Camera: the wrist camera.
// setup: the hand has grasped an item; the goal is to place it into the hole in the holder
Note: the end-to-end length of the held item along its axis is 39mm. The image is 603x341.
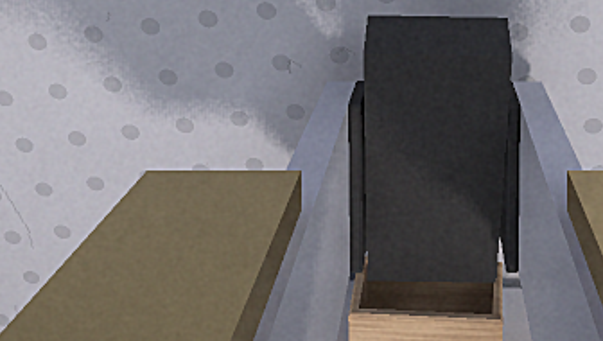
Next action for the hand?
Tilt the item's tail end 2 degrees to the far side, pivoting on its tip. Turn it 3 degrees clockwise, as seen from its tail end. Shift the item 0.5 mm left and 2.6 mm to the near side. Then slide it straight in.
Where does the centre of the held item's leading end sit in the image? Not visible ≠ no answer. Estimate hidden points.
(431, 258)
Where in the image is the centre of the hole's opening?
(428, 286)
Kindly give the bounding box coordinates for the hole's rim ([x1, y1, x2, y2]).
[358, 260, 493, 314]
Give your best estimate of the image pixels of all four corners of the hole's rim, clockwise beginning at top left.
(366, 260), (493, 265), (493, 314), (358, 308)
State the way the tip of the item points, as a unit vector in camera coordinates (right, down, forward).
[-0.02, 0.87, 0.50]
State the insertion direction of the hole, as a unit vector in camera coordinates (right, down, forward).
[-0.01, 0.89, 0.46]
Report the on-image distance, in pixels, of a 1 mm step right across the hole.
6.8
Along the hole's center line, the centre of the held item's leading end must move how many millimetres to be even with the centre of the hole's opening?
3.0 mm
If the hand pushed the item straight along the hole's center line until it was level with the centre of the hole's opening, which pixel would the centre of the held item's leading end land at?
(431, 273)
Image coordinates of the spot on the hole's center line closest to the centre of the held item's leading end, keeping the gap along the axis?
(428, 270)
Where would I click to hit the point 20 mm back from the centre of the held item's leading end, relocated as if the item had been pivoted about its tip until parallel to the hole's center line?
(433, 148)
